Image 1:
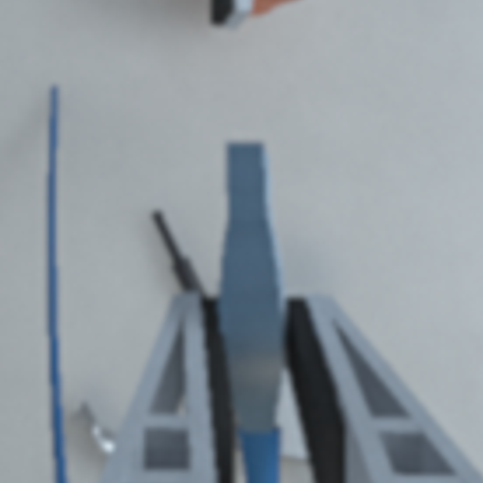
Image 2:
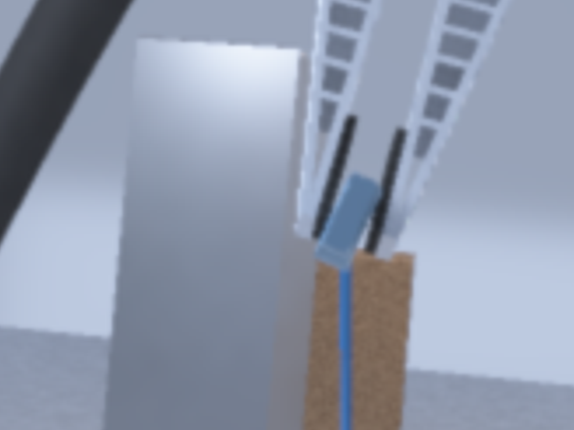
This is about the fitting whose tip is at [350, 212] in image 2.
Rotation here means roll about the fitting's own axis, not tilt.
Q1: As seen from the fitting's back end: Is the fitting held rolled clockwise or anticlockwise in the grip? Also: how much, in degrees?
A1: 9° anticlockwise
